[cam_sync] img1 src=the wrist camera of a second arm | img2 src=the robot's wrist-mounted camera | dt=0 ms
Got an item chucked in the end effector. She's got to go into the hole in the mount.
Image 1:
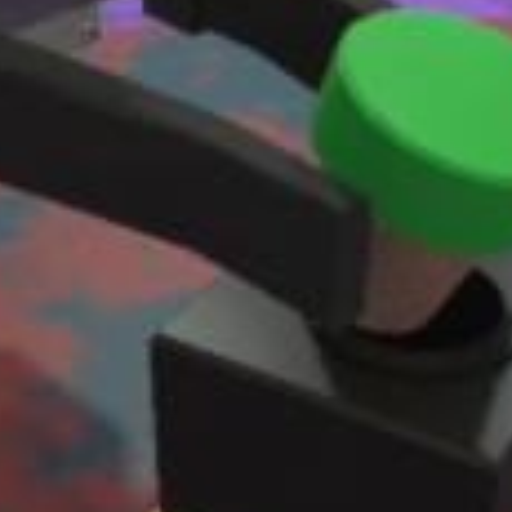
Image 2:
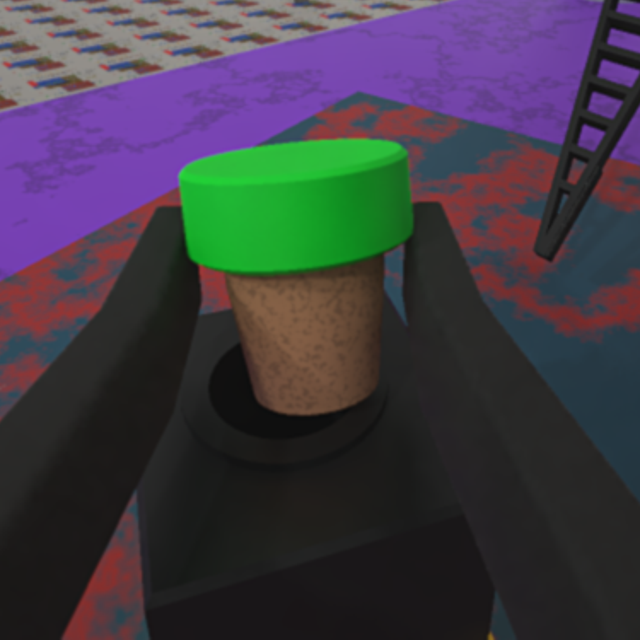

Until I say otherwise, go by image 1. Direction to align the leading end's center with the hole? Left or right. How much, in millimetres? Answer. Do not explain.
8.0 mm right
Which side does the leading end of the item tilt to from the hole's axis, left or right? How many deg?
17° left
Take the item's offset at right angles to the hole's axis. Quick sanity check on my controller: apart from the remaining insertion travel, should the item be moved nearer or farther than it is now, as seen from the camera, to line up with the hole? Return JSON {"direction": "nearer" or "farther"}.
{"direction": "farther"}
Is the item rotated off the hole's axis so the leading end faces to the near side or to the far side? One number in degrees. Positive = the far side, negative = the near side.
8
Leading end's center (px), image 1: x=372, y=280
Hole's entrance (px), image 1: x=419, y=299
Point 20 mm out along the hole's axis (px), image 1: x=428, y=197
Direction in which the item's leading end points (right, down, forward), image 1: [-0.33, 0.53, 0.78]
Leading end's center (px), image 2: x=317, y=383
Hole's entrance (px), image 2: x=285, y=378
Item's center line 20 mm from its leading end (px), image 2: x=306, y=277
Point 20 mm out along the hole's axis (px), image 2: x=281, y=294
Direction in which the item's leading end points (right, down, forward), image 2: [0.09, 0.99, 0.14]
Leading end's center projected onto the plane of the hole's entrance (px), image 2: x=317, y=398
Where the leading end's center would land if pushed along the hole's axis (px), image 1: x=370, y=299
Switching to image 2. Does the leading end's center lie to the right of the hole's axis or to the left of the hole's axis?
Right
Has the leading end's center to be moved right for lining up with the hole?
No
